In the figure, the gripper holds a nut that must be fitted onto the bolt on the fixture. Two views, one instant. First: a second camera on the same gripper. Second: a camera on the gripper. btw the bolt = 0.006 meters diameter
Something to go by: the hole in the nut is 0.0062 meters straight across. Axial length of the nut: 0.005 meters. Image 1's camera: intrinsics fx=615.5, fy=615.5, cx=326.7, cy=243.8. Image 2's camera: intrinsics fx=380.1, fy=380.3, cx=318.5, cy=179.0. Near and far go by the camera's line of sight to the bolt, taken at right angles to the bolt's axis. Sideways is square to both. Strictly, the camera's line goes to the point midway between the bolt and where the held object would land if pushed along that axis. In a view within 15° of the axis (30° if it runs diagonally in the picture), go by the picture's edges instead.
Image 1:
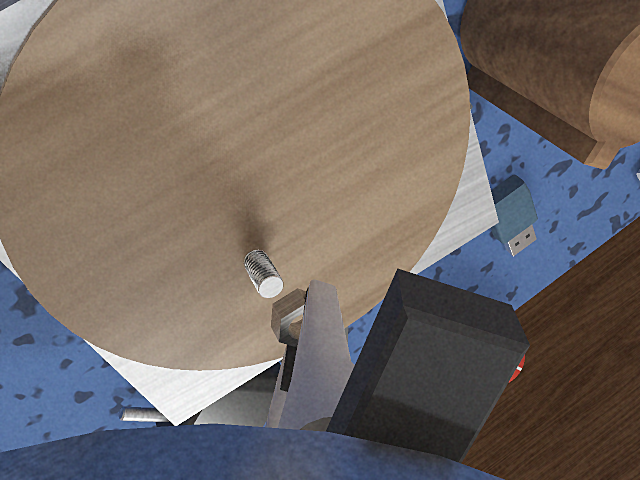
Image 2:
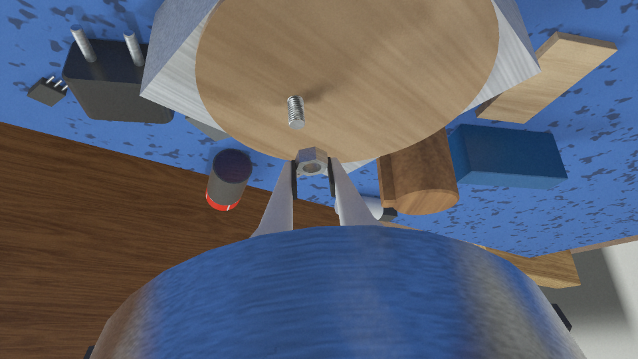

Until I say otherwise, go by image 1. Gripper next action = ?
Shift the nut 1.8 mm to the left and 3.7 mm away from the viewer. Then push it straight on.
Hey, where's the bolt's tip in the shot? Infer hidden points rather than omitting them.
x=271, y=287
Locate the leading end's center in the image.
x=294, y=310
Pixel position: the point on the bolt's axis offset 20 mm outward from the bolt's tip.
x=305, y=347
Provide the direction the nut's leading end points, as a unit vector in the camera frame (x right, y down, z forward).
[-0.39, -0.52, 0.76]
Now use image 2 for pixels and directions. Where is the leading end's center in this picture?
x=310, y=154
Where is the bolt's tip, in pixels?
x=296, y=124
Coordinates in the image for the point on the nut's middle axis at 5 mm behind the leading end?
x=312, y=167
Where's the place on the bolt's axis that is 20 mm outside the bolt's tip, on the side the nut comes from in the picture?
x=300, y=174
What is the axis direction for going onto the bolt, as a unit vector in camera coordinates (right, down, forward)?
[-0.08, -0.88, 0.47]
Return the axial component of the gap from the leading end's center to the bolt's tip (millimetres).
13.6
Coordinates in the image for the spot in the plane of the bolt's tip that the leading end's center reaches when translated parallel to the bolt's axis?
x=308, y=122
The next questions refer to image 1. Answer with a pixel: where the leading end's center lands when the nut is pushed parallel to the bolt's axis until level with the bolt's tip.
x=271, y=271
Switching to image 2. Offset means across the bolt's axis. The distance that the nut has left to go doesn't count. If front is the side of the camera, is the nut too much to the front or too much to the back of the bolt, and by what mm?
Too much to the front, 1.1 mm.
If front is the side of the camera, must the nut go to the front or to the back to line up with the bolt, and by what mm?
To the back, 1.1 mm.
